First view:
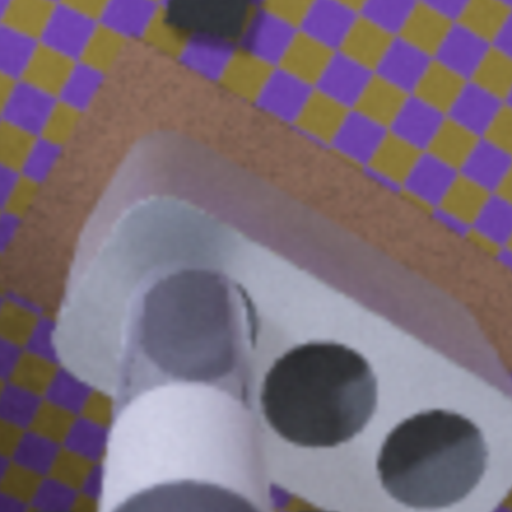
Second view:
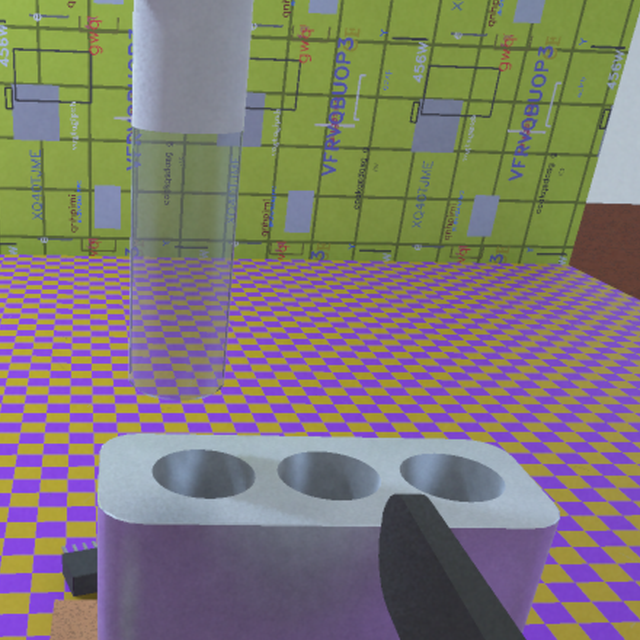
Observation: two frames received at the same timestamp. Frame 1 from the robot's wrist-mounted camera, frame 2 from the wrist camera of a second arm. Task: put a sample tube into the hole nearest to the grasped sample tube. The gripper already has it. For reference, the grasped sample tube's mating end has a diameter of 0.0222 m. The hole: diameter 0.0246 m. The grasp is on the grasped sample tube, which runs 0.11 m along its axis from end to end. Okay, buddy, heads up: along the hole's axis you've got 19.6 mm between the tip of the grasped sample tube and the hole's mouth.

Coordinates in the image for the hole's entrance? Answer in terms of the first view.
(197, 326)
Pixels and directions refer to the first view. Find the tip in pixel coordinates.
(185, 316)
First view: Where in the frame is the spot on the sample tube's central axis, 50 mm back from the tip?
(185, 439)
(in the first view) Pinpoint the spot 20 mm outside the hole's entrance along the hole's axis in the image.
(198, 365)
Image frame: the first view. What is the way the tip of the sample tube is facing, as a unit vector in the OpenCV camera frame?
[0.00, -0.51, 0.86]
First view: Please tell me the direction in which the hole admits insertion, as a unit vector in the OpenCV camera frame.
[-0.01, -0.51, 0.86]
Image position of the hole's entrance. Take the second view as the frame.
(203, 472)
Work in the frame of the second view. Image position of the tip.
(176, 383)
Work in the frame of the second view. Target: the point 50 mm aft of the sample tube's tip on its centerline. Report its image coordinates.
(186, 152)
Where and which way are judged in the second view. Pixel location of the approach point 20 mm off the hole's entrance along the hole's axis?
(209, 394)
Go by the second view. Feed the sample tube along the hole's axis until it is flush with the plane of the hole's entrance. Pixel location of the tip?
(172, 458)
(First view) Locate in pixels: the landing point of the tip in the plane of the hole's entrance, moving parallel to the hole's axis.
(185, 281)
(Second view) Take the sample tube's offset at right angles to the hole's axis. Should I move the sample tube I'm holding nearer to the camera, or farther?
I should move it nearer.
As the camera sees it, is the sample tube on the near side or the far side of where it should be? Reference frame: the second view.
the far side
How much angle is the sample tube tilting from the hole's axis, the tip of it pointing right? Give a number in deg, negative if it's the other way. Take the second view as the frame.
0.3
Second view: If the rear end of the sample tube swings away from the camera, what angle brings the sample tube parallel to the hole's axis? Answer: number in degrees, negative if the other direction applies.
0.2
